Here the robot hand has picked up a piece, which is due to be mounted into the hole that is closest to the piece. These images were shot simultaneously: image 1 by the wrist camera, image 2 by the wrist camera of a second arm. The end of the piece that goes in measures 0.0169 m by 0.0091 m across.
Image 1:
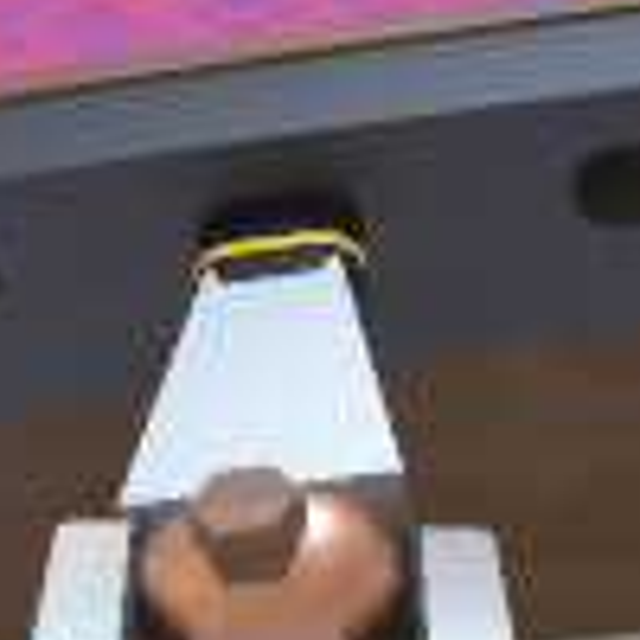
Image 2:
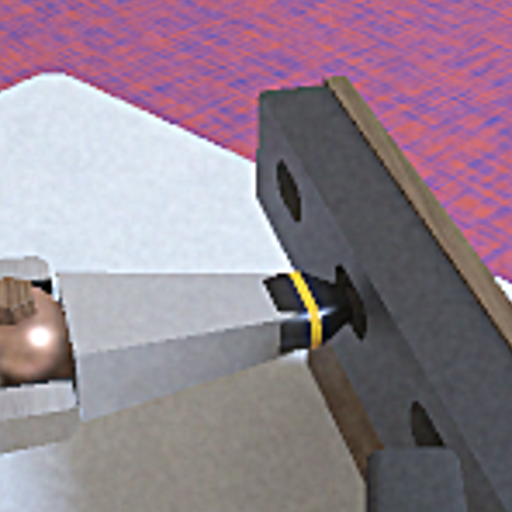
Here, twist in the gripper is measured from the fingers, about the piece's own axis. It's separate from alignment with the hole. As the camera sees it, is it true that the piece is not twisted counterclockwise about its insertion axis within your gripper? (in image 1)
No
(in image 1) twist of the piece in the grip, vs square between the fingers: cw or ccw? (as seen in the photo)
ccw
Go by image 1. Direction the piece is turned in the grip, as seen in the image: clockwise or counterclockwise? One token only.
counterclockwise
